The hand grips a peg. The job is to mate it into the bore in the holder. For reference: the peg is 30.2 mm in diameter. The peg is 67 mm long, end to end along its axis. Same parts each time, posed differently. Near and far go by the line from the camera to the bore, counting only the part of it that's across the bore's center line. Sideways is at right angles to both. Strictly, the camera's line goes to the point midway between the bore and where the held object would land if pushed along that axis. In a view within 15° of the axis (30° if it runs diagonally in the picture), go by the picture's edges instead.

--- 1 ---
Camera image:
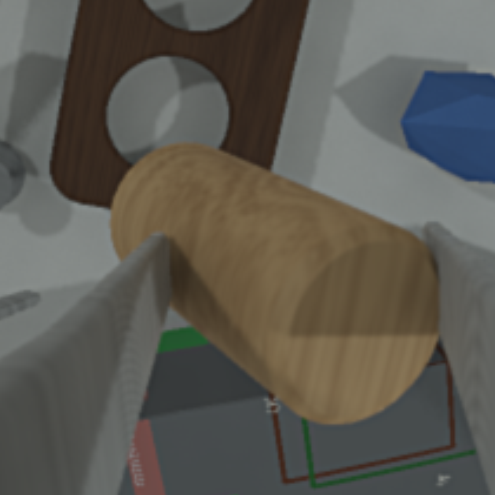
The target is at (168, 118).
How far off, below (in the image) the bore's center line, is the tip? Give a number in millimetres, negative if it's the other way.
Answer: 9
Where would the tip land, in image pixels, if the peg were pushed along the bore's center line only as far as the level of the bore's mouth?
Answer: (164, 149)
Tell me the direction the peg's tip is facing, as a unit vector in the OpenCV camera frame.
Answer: [-0.47, -0.28, 0.84]

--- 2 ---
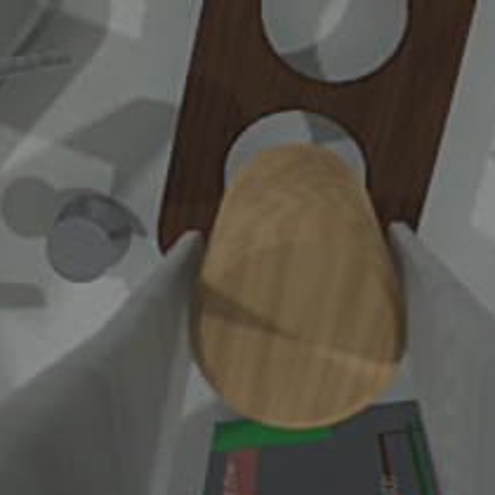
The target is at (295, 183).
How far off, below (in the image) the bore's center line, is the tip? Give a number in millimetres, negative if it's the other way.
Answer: 0
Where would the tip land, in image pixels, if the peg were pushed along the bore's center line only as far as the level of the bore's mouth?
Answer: (295, 183)
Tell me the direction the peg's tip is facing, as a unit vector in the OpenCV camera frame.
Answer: [0.03, -0.29, 0.96]

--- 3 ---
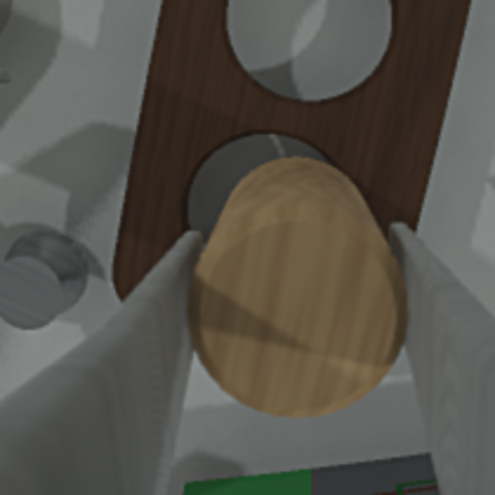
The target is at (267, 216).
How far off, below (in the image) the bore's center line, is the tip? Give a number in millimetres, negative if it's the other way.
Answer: 2
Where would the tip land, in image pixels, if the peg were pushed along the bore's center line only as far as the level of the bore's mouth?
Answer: (295, 226)
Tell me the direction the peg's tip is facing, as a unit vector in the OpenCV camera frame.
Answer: [0.03, -0.20, 0.98]

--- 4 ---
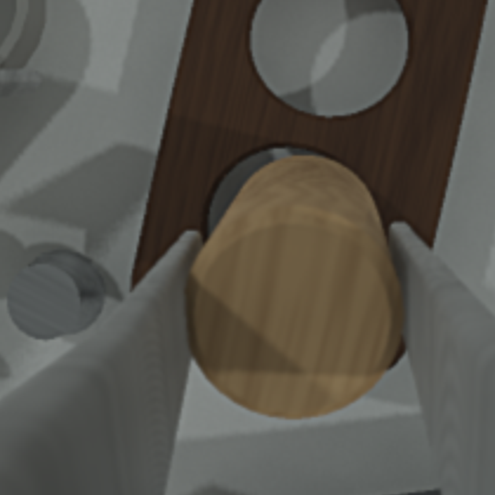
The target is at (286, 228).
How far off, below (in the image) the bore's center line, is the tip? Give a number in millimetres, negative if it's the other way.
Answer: 0
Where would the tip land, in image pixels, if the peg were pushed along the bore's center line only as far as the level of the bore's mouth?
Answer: (304, 226)
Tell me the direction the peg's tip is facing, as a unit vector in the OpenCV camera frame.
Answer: [0.07, -0.21, 0.97]

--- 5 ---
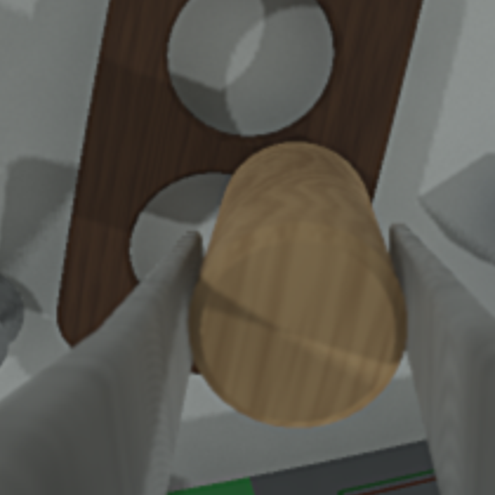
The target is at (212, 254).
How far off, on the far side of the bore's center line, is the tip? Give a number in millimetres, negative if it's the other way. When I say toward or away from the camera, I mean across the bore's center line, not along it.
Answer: -2
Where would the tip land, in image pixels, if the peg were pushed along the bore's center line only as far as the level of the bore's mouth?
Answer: (293, 209)
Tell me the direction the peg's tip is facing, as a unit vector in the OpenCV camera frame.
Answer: [0.03, -0.29, 0.96]

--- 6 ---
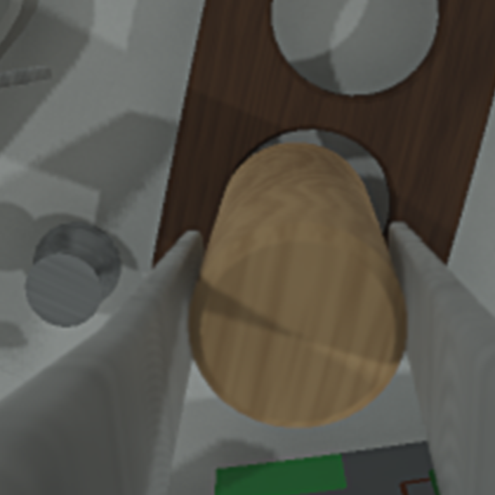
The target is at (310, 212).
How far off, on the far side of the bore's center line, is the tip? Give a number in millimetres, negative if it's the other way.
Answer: -1
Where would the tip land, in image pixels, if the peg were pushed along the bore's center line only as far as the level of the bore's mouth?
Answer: (295, 211)
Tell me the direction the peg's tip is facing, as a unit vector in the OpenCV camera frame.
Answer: [0.03, -0.29, 0.96]

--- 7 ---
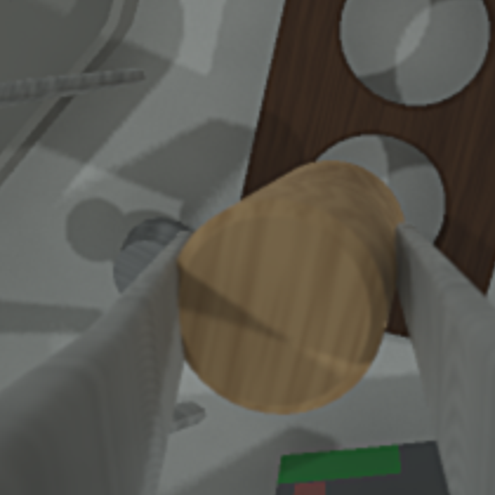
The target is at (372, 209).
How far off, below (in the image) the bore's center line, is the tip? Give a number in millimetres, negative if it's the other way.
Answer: 0
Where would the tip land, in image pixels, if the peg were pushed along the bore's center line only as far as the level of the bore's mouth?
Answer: (334, 210)
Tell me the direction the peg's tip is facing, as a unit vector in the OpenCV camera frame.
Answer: [0.20, -0.18, 0.96]

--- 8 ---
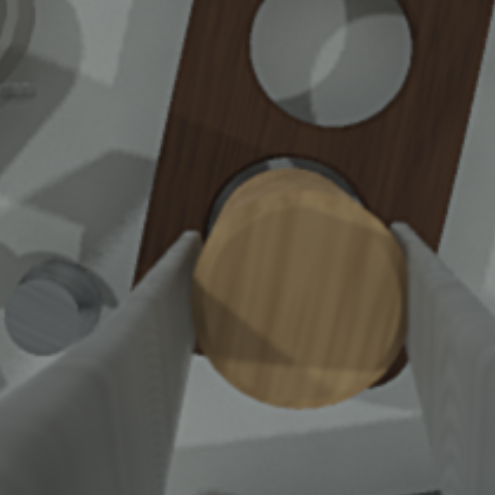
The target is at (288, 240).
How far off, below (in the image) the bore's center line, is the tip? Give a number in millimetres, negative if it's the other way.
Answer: 0
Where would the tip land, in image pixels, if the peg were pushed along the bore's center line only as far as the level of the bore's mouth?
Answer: (288, 240)
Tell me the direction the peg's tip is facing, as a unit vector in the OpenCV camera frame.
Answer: [0.00, -0.14, 0.99]
